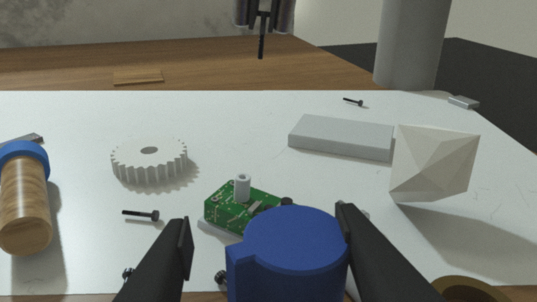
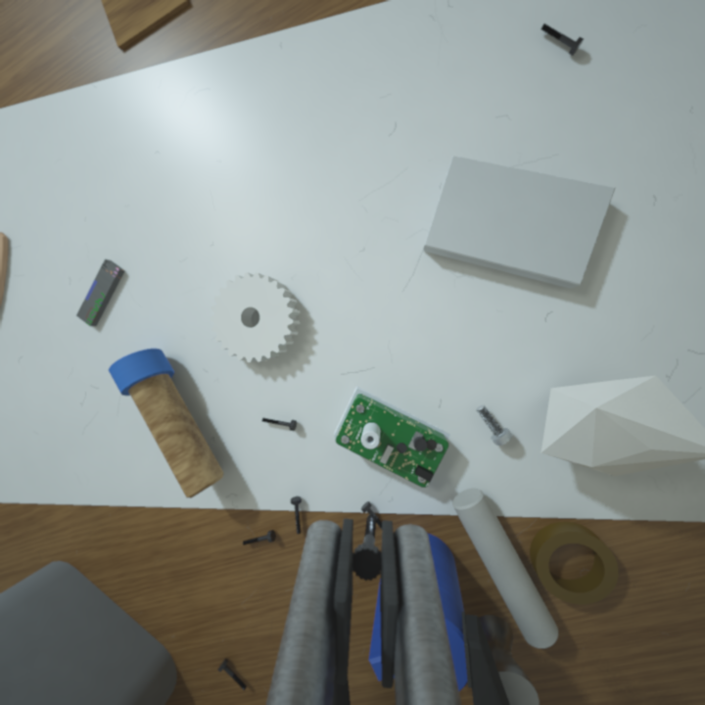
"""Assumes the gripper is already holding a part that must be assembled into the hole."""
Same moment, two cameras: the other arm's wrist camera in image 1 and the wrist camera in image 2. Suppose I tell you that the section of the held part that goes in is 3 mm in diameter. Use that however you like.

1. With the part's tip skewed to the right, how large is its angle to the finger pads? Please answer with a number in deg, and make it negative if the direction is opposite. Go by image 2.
+3
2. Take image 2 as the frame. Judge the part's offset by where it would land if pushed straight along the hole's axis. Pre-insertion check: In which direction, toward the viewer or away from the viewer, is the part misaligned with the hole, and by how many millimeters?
Toward the viewer, 1.9 mm
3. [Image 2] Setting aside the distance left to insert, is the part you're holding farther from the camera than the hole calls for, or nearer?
Nearer
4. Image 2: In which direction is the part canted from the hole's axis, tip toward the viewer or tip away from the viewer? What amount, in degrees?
Away, 9°
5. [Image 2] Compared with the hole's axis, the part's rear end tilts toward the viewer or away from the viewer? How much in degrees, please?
Toward, 9°
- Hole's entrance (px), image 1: [242, 176]
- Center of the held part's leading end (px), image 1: [260, 59]
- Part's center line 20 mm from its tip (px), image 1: [263, 17]
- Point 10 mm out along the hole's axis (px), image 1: [243, 162]
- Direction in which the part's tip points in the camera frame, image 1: [-0.10, 0.93, 0.35]
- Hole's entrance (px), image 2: [370, 440]
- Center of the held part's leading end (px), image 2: [371, 519]
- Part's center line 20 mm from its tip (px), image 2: [367, 556]
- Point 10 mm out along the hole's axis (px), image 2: [369, 447]
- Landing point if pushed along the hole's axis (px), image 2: [378, 438]
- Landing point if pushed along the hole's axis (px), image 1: [250, 176]
